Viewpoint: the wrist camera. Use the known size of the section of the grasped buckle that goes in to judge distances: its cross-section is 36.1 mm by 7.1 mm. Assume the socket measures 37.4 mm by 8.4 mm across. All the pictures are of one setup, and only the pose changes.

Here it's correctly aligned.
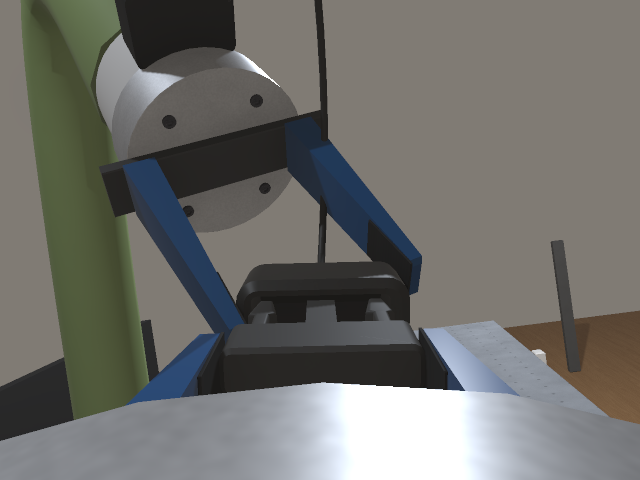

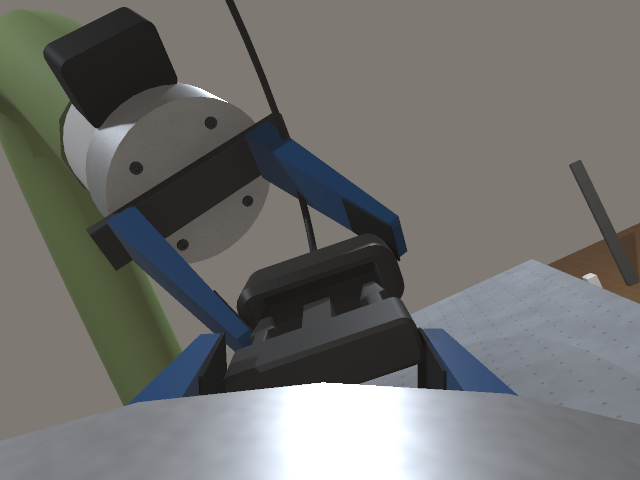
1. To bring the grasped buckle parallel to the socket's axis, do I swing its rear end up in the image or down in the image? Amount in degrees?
0 degrees
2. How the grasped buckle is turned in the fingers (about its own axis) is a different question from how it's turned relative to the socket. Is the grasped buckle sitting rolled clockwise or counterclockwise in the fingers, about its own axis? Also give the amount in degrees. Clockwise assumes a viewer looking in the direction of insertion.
counterclockwise, 18 degrees
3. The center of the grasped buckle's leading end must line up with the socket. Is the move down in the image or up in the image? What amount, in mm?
up, 2 mm

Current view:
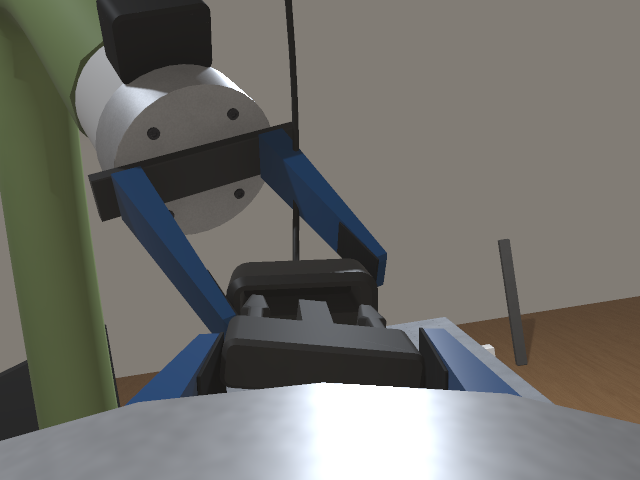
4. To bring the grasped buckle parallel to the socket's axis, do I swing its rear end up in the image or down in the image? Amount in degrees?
0 degrees
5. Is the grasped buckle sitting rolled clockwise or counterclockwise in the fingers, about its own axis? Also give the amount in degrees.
clockwise, 8 degrees
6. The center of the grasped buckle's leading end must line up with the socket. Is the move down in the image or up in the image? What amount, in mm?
down, 3 mm

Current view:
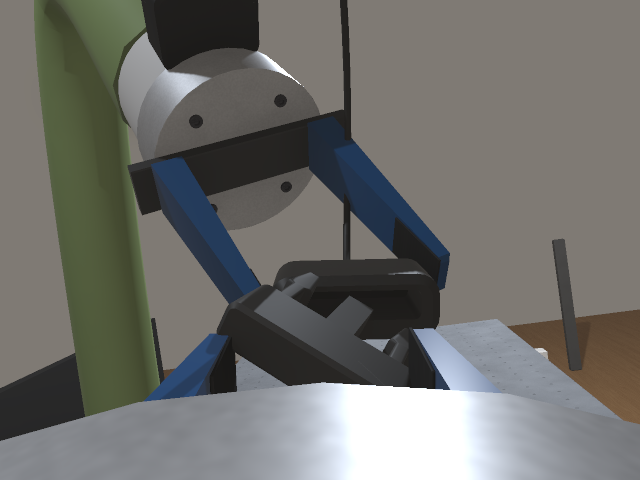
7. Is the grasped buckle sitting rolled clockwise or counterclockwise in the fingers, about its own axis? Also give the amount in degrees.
clockwise, 28 degrees
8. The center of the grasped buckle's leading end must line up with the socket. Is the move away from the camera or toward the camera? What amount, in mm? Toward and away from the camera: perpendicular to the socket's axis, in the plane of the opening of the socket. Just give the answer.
0 mm

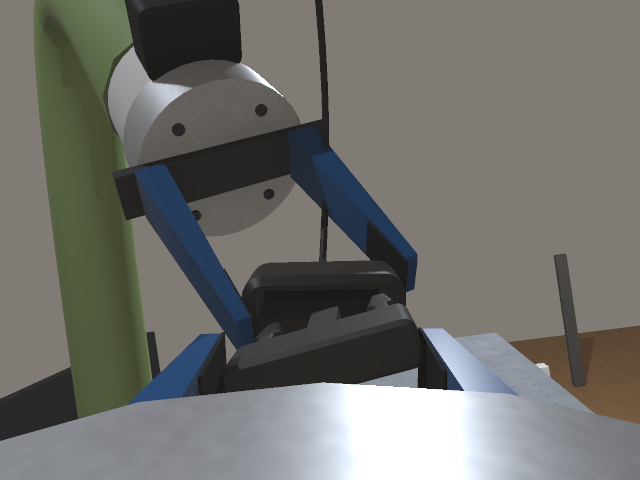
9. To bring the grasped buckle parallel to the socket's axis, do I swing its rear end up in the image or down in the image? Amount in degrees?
down, 3 degrees
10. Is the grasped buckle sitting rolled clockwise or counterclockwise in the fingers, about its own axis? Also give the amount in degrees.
counterclockwise, 15 degrees
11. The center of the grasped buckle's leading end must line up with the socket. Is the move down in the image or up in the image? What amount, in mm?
up, 2 mm

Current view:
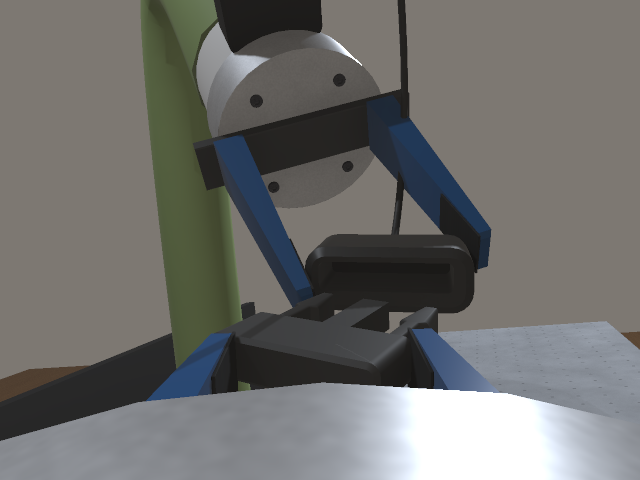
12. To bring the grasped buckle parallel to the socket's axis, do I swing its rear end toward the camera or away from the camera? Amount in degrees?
toward, 7 degrees
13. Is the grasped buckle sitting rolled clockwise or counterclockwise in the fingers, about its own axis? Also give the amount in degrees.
counterclockwise, 1 degree
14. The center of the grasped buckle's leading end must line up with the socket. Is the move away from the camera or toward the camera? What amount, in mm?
toward, 6 mm

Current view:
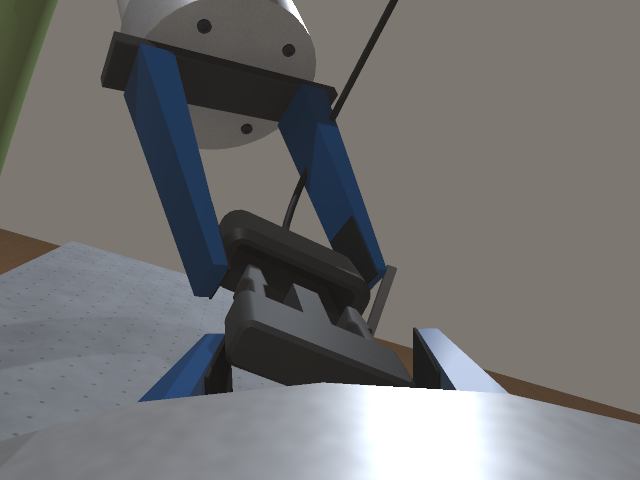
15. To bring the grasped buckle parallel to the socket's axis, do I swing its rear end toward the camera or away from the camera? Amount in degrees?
0 degrees
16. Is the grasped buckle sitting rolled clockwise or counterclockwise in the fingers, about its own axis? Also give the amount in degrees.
clockwise, 29 degrees
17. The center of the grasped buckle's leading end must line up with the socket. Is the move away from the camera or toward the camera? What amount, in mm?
0 mm

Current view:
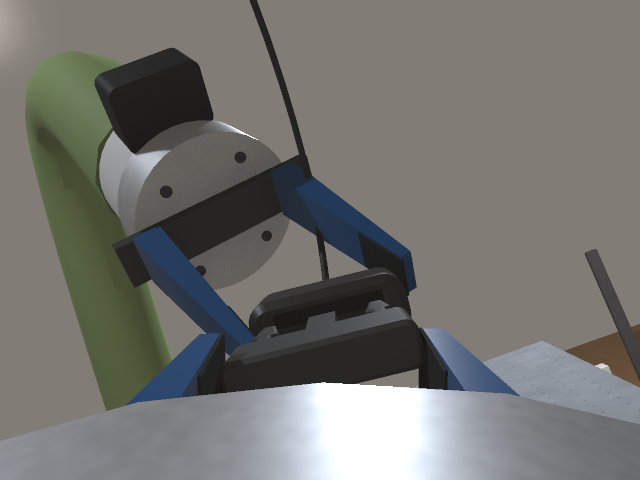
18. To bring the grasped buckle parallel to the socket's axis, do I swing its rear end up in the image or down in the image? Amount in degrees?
0 degrees
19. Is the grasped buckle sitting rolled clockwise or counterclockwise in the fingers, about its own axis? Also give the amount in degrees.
counterclockwise, 13 degrees
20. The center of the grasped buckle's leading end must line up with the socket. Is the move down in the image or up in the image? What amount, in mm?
0 mm
